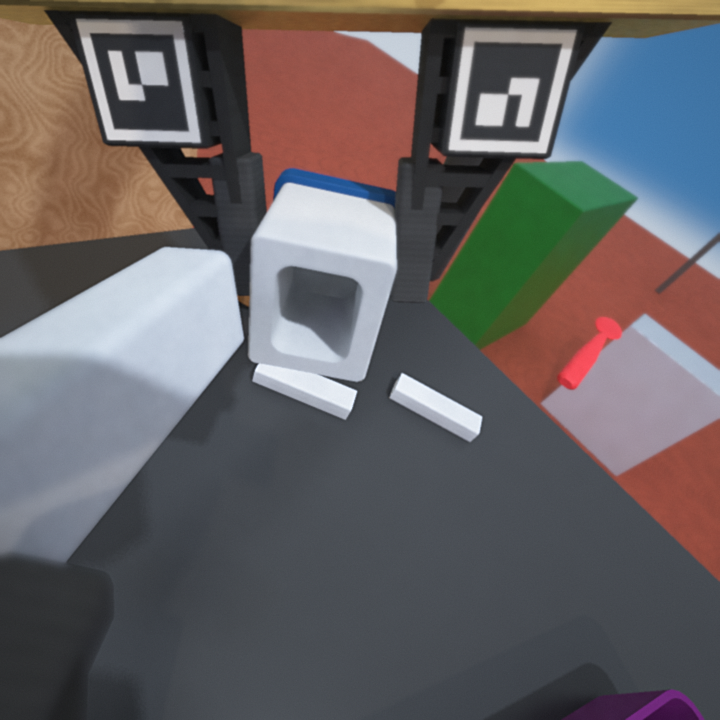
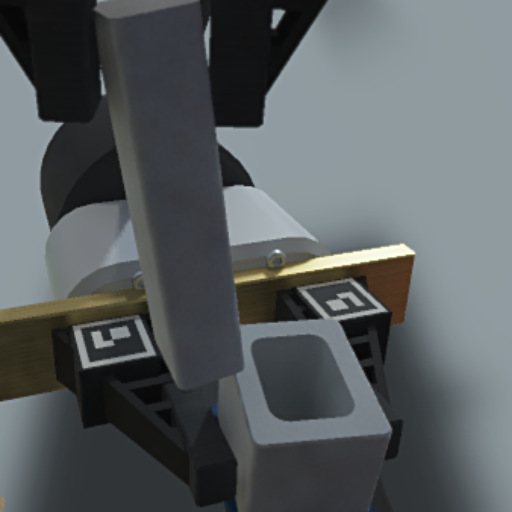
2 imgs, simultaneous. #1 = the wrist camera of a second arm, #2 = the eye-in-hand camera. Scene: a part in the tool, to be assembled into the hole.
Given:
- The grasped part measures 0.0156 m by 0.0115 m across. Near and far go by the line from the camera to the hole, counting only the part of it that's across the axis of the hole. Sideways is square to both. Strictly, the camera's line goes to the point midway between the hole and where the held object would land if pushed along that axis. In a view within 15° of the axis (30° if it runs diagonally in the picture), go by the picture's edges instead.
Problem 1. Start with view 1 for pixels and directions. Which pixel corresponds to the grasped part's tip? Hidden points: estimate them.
(202, 298)
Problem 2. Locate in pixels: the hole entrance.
(314, 318)
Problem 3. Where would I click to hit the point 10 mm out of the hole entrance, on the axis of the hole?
(305, 356)
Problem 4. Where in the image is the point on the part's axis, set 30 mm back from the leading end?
(47, 432)
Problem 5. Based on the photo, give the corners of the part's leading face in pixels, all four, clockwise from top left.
(155, 246), (229, 251), (244, 345), (180, 338)
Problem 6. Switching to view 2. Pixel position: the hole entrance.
(299, 374)
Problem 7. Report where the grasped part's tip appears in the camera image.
(197, 351)
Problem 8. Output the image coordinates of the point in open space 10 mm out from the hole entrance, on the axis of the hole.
(306, 331)
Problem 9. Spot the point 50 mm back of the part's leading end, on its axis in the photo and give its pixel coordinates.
(149, 58)
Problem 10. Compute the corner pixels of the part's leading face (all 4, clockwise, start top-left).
(152, 334), (212, 315), (248, 369), (180, 393)
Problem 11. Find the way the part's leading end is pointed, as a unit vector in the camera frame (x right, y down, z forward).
[0.15, 0.89, 0.43]
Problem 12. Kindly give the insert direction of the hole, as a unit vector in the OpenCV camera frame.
[0.00, 0.85, 0.52]
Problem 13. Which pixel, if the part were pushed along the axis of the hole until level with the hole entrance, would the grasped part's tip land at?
(197, 369)
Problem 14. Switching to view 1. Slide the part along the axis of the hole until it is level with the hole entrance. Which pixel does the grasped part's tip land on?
(212, 283)
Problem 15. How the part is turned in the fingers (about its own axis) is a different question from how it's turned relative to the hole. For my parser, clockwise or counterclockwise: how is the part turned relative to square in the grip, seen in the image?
counterclockwise
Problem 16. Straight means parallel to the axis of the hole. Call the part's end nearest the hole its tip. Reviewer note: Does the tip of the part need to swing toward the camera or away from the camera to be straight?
The tip needs to swing 4° toward the camera.
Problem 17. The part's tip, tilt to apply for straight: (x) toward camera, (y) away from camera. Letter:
x
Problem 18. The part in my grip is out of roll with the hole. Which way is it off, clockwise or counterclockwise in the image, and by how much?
Counterclockwise, by 12°.
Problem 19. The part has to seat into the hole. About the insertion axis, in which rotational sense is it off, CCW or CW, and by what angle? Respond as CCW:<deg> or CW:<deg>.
CCW:12
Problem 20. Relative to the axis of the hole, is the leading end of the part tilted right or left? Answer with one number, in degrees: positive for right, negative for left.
+9
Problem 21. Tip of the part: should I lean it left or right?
Left.
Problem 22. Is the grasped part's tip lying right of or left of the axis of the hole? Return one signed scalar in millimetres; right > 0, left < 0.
-17.4
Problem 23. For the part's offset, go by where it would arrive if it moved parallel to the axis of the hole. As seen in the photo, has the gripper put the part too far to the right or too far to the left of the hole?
It has put it too far to the left.
